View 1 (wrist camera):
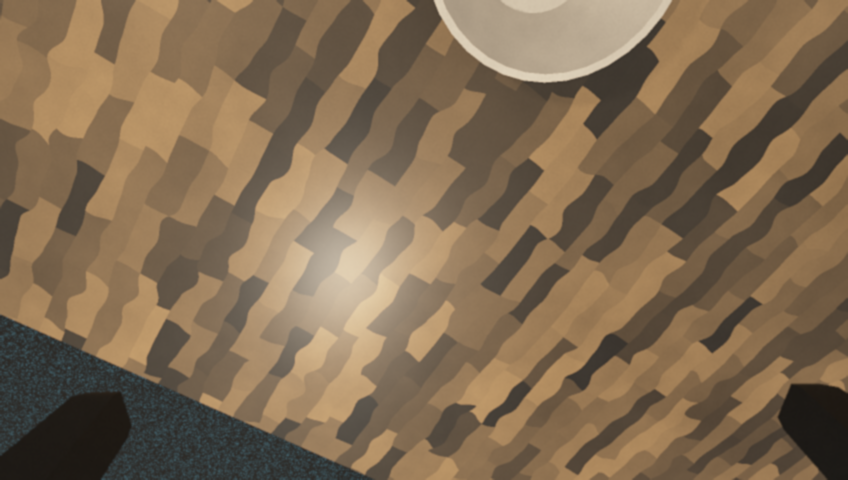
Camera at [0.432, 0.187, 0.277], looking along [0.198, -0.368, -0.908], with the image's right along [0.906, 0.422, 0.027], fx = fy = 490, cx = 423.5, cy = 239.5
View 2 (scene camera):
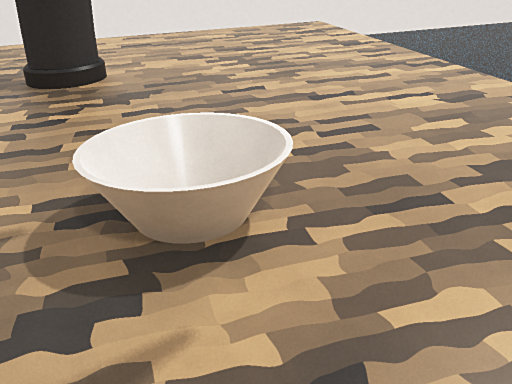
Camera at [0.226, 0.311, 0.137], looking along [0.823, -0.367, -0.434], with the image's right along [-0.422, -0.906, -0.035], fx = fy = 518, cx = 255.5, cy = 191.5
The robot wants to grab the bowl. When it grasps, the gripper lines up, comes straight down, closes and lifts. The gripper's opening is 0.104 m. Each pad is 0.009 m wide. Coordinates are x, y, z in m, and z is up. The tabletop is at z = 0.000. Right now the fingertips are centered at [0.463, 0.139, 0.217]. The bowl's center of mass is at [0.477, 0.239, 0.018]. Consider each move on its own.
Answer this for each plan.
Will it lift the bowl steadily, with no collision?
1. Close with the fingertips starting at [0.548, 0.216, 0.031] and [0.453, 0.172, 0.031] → No
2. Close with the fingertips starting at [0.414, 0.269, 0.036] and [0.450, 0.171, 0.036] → No
